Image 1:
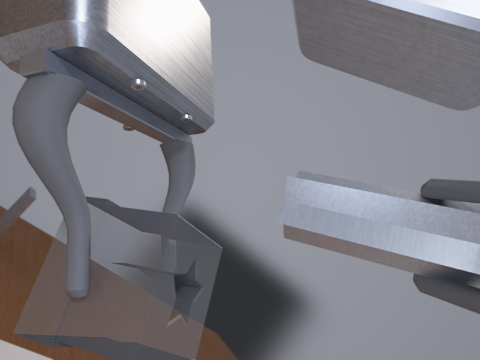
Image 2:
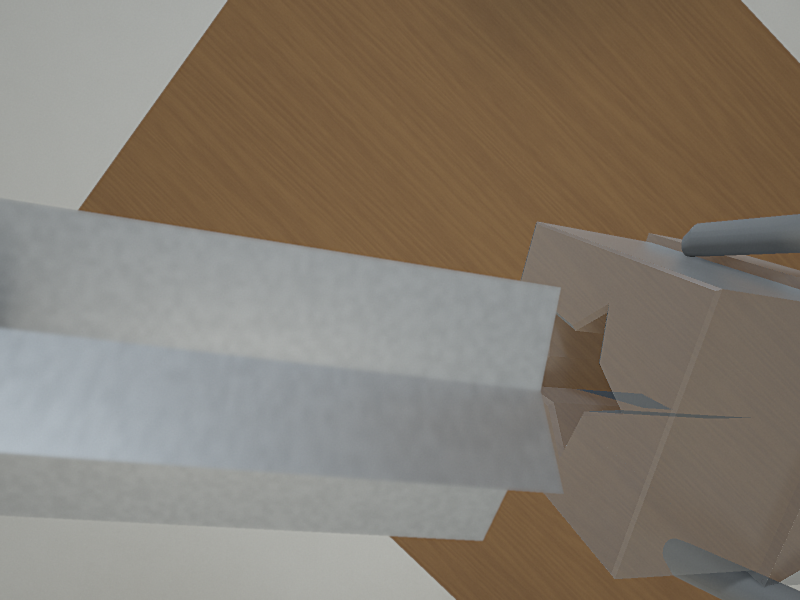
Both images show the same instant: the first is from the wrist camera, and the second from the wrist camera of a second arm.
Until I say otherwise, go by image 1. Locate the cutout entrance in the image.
(187, 293)
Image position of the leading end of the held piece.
(289, 202)
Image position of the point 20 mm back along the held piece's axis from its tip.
(360, 219)
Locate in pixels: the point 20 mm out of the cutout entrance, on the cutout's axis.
(248, 307)
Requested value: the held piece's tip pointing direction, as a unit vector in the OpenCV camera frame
[-0.90, -0.19, 0.39]
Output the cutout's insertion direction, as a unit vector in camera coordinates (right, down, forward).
[-0.93, -0.08, 0.36]
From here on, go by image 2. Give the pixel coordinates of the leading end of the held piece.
(503, 400)
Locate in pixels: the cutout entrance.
(567, 372)
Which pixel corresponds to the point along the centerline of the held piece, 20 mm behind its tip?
(234, 370)
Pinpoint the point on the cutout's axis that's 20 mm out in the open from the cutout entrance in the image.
(442, 361)
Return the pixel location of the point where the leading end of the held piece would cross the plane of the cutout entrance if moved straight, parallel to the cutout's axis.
(773, 416)
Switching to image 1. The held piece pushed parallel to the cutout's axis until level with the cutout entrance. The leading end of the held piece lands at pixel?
(200, 193)
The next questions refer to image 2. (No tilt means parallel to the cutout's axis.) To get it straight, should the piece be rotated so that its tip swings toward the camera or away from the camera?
Away from the camera
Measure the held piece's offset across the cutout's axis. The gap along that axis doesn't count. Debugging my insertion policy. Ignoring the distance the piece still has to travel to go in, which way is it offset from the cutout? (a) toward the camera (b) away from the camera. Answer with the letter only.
a
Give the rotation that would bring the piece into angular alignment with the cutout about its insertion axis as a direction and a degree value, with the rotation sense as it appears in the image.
anticlockwise 3 deg
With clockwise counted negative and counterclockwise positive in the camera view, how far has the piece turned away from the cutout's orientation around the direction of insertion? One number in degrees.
-3°
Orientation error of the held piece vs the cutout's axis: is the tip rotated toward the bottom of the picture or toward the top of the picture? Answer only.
Down
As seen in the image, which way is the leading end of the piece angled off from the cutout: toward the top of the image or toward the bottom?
bottom
